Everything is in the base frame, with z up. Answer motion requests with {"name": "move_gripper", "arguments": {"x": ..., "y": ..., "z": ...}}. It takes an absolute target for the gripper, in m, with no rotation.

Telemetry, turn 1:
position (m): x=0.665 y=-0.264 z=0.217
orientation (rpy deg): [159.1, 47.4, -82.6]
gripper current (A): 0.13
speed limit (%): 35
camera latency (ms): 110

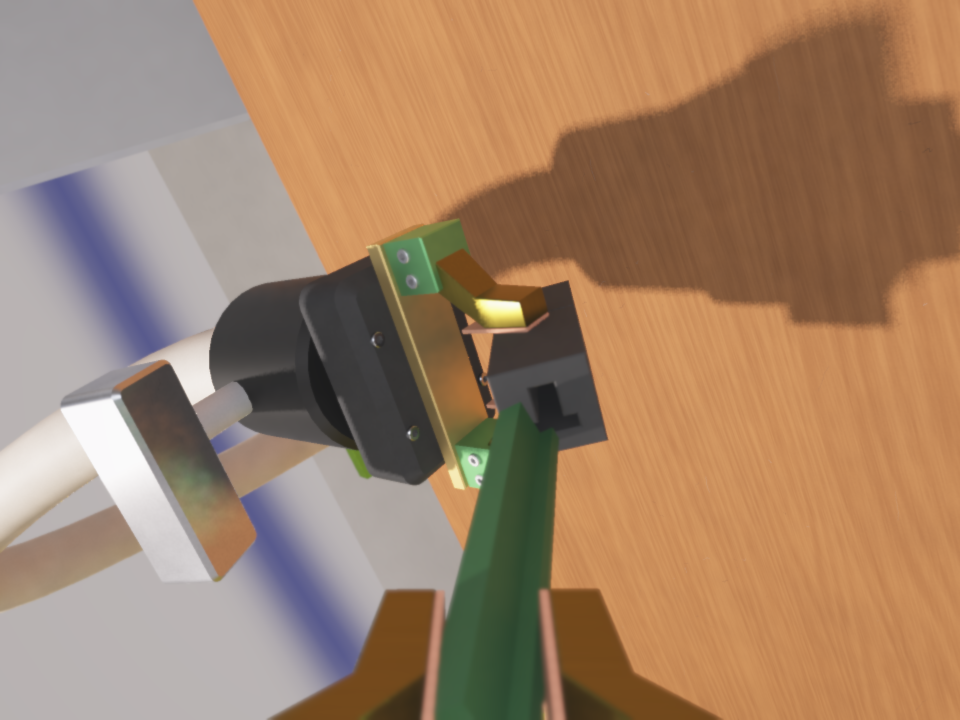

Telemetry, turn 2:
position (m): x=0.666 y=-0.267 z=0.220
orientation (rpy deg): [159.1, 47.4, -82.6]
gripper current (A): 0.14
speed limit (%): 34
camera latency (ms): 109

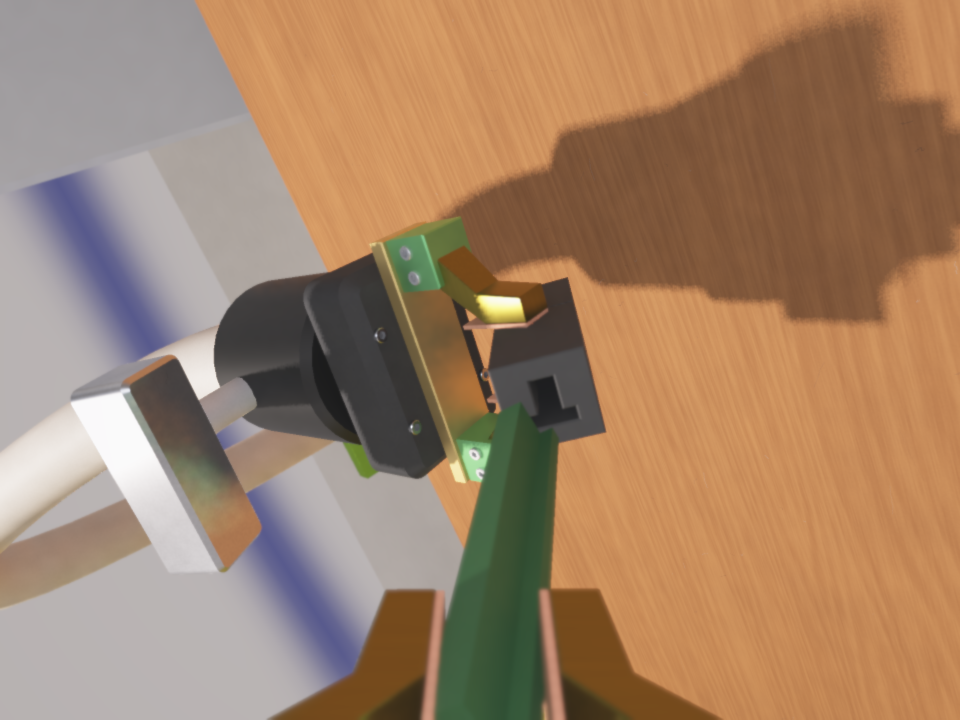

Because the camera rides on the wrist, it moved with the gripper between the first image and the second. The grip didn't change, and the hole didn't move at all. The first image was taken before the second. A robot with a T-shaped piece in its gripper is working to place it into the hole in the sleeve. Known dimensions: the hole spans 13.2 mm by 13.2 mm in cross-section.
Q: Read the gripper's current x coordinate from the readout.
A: 0.666 m

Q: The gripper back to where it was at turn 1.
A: {"name": "move_gripper", "arguments": {"x": 0.665, "y": -0.264, "z": 0.217}}
